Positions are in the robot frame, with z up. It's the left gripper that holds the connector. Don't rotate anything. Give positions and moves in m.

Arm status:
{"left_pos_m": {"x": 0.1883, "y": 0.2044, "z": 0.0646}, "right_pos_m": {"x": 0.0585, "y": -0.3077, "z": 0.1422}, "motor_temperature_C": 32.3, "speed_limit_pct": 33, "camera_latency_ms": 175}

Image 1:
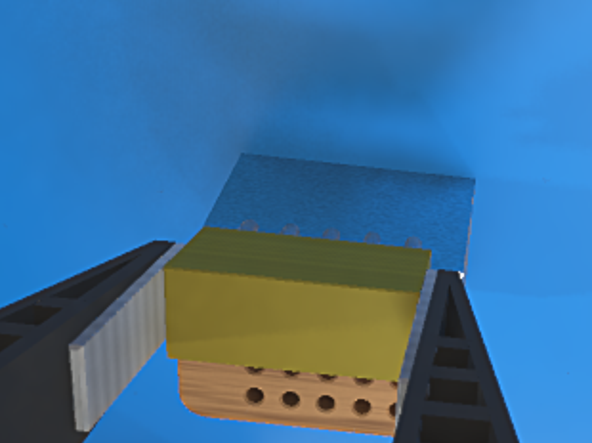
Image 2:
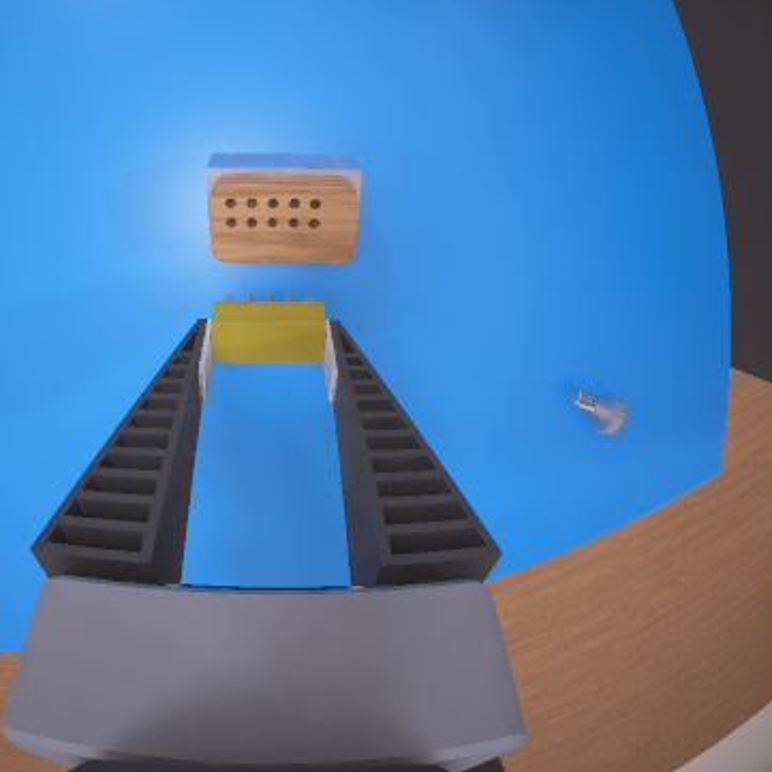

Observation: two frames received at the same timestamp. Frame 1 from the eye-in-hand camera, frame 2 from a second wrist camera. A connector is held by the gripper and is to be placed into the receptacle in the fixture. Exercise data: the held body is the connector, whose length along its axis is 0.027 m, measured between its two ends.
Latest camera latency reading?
175 ms

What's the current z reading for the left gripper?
0.0646
